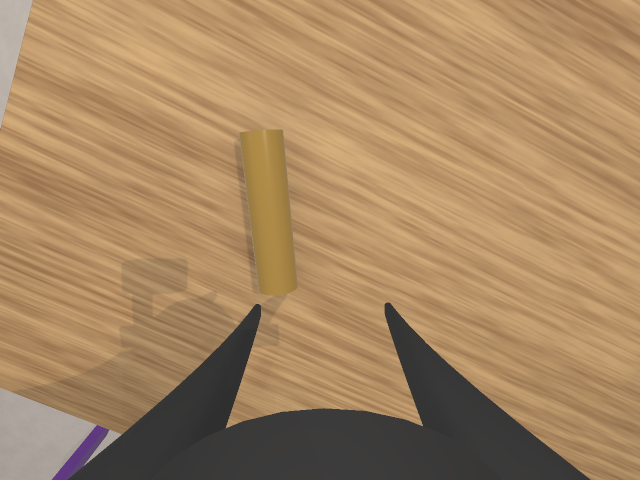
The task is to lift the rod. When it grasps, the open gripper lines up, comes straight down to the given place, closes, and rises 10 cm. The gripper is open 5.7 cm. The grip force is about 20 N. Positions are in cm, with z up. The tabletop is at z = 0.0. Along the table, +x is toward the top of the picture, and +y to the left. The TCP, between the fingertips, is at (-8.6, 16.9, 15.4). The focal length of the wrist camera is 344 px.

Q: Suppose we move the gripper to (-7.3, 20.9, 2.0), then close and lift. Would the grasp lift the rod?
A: Yes

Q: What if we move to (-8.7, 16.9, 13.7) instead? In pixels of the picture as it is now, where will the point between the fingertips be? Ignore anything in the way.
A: (322, 297)

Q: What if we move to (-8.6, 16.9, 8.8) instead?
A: (322, 264)

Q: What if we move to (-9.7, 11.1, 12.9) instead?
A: (429, 308)

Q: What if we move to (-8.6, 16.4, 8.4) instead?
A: (330, 263)
